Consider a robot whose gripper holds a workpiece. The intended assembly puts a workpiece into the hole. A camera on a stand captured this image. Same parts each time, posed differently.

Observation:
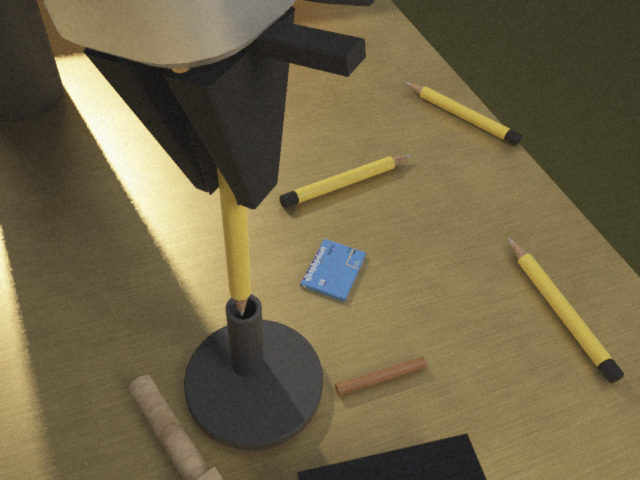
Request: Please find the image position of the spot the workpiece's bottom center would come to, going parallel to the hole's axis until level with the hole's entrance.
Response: (242, 317)
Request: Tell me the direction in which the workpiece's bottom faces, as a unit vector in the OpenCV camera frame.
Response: [-0.06, 0.65, 0.75]

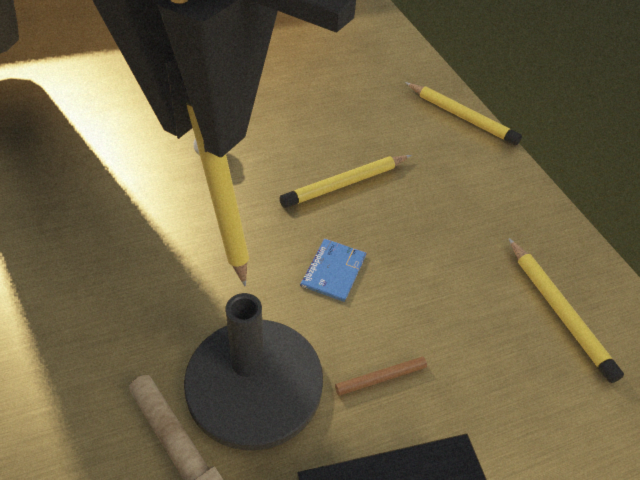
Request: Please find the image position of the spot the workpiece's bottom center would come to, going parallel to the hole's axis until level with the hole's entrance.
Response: (245, 299)
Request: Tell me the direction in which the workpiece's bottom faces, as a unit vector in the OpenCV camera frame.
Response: [0.07, 0.71, 0.70]
